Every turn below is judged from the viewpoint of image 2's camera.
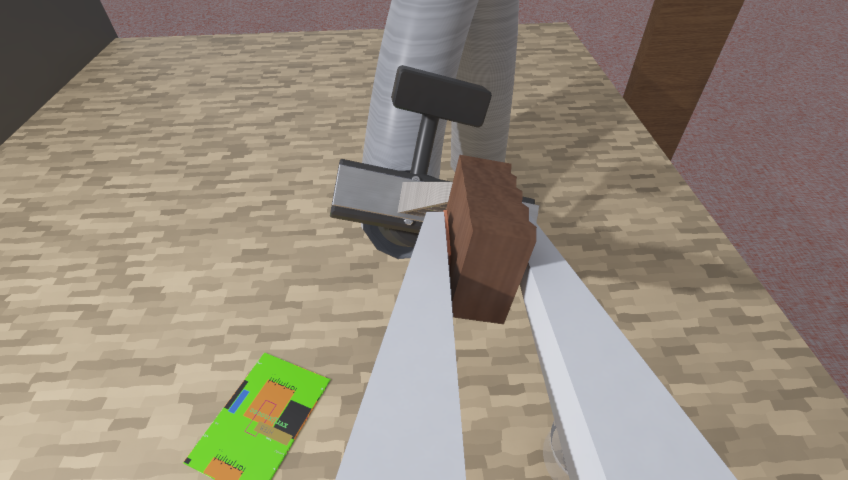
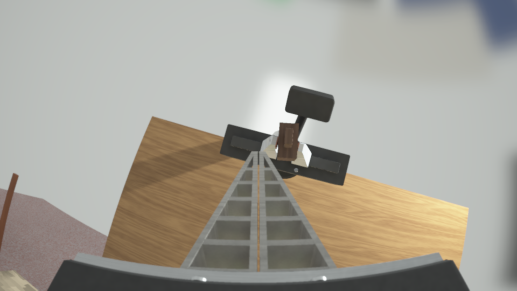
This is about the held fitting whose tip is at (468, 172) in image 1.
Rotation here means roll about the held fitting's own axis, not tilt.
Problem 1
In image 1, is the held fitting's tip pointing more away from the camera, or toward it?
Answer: Away

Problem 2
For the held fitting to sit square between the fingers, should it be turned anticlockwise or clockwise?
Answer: Clockwise

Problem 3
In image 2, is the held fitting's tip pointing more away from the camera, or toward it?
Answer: Toward

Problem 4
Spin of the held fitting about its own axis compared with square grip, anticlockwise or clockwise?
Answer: Anticlockwise
